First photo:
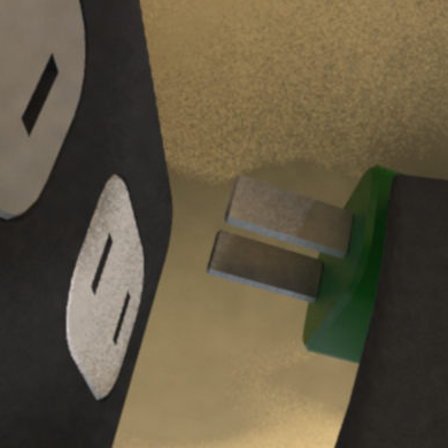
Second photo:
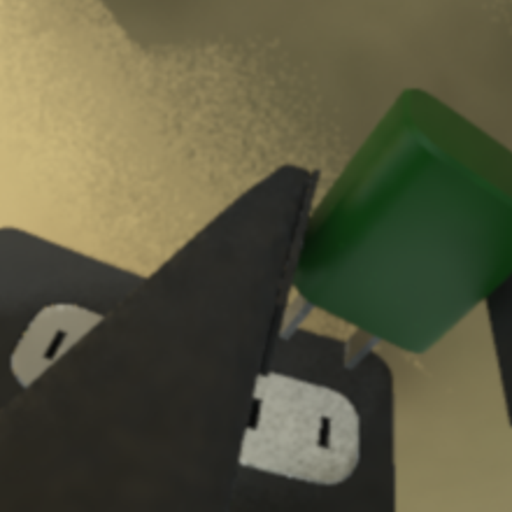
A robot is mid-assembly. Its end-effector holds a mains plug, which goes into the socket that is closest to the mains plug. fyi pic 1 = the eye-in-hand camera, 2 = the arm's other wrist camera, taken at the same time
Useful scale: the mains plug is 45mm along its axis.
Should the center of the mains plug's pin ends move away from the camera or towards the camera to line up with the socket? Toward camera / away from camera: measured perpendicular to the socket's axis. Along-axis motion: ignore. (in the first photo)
towards
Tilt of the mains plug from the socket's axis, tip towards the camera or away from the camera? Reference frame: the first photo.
towards
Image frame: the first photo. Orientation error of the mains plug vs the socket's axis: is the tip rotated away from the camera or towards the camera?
towards
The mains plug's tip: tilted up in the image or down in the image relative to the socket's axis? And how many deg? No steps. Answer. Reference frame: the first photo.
up, 7°
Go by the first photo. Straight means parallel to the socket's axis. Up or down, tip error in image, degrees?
Up 7°
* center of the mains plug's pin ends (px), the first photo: (220, 225)
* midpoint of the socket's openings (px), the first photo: (112, 292)
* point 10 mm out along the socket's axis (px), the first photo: (203, 305)
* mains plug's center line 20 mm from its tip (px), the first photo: (368, 270)
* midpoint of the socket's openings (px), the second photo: (289, 423)
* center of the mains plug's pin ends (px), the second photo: (317, 341)
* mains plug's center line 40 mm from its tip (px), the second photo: (461, 179)
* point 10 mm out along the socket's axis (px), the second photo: (304, 390)
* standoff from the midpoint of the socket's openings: 9.6 mm
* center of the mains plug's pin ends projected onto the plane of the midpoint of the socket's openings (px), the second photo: (302, 373)
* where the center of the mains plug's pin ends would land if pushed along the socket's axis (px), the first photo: (140, 213)
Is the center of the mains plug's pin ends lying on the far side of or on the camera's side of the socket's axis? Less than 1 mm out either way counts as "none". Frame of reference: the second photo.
far side
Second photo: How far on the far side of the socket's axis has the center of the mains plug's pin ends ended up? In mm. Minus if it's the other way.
11.8
